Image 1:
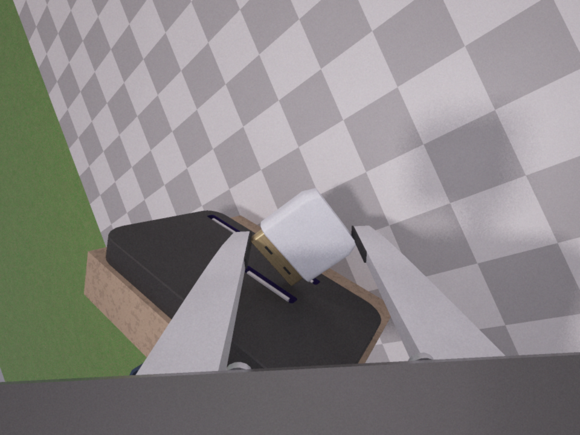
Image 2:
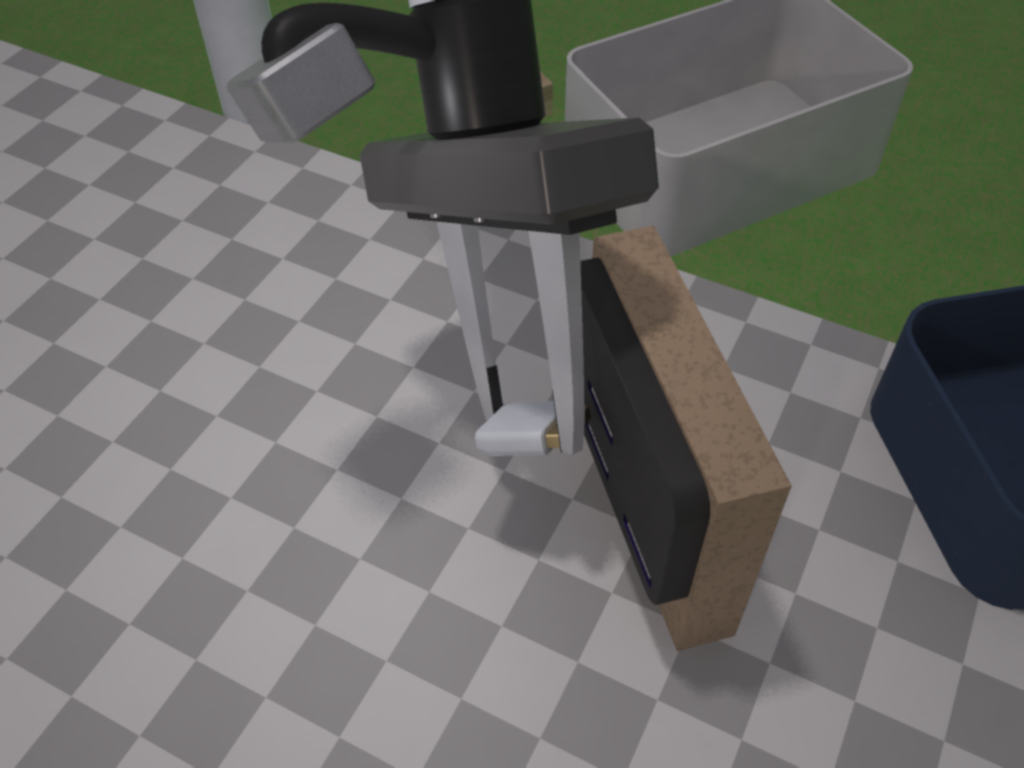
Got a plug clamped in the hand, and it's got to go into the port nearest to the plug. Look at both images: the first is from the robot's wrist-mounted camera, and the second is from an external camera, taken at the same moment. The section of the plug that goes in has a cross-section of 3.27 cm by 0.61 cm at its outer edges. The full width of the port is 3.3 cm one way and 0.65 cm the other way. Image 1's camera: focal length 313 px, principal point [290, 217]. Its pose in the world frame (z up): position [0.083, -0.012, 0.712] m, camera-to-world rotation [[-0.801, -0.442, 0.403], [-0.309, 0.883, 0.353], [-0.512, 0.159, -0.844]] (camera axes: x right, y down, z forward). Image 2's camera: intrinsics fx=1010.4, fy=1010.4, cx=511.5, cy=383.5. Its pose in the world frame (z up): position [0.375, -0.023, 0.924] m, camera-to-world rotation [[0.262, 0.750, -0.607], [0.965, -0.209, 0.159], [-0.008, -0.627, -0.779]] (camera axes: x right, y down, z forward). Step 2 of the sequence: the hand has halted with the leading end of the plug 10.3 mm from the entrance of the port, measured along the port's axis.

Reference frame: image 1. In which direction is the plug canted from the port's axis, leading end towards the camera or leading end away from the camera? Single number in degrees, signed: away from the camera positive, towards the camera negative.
-8

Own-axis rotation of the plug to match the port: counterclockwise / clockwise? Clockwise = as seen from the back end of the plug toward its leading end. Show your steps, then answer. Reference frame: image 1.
Across its leading end, its midline runs from [250, 238] to [291, 283]
Matched to the port, that would run from [255, 234] to [289, 290]
So it's rolled about 34° counterclockwise
Answer: clockwise

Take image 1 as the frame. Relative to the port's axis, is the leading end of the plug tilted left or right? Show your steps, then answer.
Leading end at [271, 261]
30 mm back along its center line: [320, 227]
If it were straight, that would be at [290, 208]
The difference has a component of 35.6 px right
At about 2.12 px/mm, that's 35.6 / 2.12 = 16.8 mm
Its back end leans asin(16.8 / 30) = 34° that way, so its leading end points left
Answer: left

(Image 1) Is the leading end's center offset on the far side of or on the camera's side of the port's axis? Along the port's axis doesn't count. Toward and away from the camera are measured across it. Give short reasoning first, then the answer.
Image 1: leading end at [271, 261], port at [268, 283]
Image 2: leading end at [578, 426], port at [599, 411]
Let g be the gap along the axis, d the offset away from image 1's camera, and s the offset to the right in image 1
s ≈ -1.9 mm
In image 1 it looks 10.4 mm out along the axis: 0.84 g + 0.55 d = 10.4
In image 2 it looks 3.8 mm across the axis (down is positive): 0.87 d - 0.49 s = 3.8
Solving: g = 10.2 mm, d = 3.3 mm
Answer: far side
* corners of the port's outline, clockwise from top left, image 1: [239, 268], [247, 264], [298, 299], [291, 304]
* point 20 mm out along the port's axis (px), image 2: [553, 422]
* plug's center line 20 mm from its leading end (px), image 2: [533, 427]
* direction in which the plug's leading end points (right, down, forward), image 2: [0.91, -0.04, -0.41]
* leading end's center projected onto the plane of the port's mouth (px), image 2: [602, 420]
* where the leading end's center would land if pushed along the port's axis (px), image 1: [265, 278]
